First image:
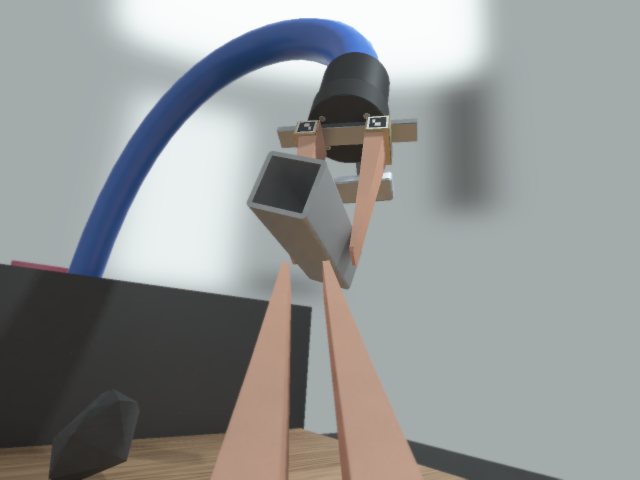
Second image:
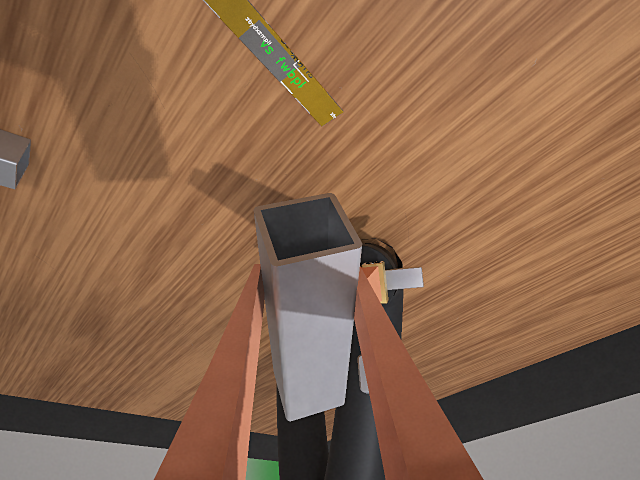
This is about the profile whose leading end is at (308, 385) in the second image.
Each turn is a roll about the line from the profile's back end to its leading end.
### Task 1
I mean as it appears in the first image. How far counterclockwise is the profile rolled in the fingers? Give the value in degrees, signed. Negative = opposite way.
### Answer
-14.6
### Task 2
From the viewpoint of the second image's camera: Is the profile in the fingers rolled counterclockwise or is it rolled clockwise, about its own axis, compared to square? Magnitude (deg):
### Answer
14.6° counterclockwise
